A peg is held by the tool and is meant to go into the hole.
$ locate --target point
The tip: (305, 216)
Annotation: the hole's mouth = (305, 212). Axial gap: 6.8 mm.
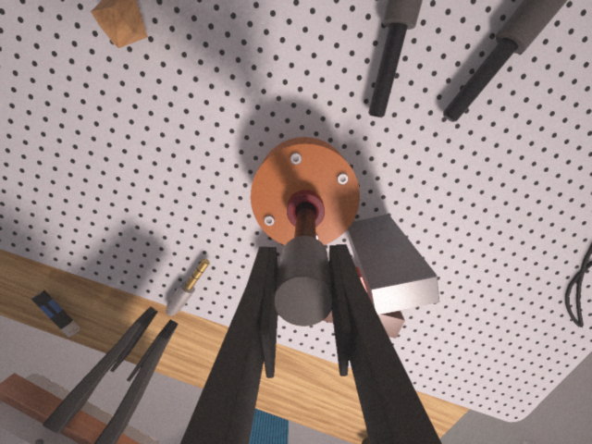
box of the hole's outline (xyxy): [294, 202, 316, 222]
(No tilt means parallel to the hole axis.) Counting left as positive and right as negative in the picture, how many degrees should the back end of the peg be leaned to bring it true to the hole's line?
-2°
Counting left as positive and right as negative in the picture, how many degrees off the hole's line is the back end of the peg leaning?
2°
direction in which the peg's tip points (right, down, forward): [0.04, -0.33, 0.94]
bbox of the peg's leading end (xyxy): [299, 210, 312, 222]
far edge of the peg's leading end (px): (306, 222)
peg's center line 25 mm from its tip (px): (305, 232)
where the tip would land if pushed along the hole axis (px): (305, 212)
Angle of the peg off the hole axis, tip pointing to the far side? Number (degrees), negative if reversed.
2
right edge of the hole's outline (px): (316, 211)
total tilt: 3°
